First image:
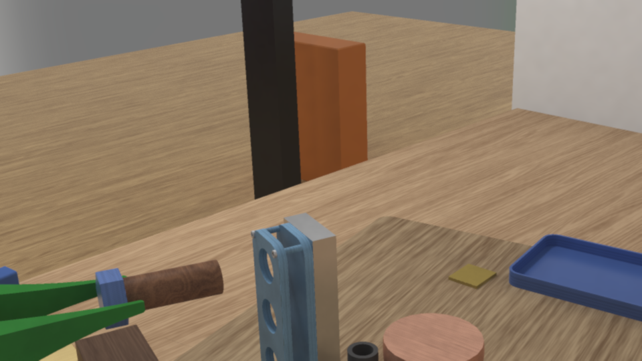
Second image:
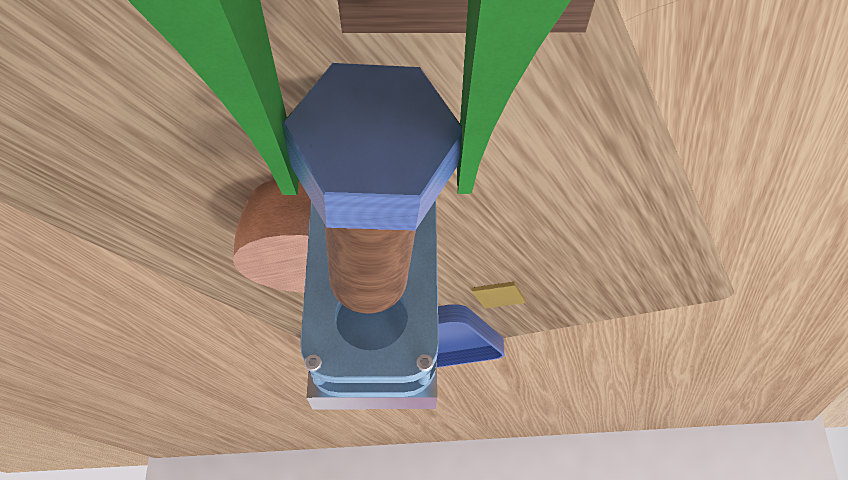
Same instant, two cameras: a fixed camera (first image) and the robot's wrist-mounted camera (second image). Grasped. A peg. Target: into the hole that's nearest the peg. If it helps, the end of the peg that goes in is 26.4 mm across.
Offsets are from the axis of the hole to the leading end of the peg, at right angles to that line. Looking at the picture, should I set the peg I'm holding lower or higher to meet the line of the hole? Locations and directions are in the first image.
lower
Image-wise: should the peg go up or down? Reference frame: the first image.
Down
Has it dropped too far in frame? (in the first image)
No
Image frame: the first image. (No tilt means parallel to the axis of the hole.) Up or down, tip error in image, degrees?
Down 2°
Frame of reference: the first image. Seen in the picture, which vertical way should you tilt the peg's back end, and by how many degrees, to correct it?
Down, 2°
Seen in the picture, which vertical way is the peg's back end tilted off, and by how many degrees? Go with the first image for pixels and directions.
Up, 2°
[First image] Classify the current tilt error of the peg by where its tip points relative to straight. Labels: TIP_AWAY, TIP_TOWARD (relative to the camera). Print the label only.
TIP_TOWARD
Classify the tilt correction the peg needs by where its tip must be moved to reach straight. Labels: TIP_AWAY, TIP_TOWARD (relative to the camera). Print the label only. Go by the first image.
TIP_AWAY
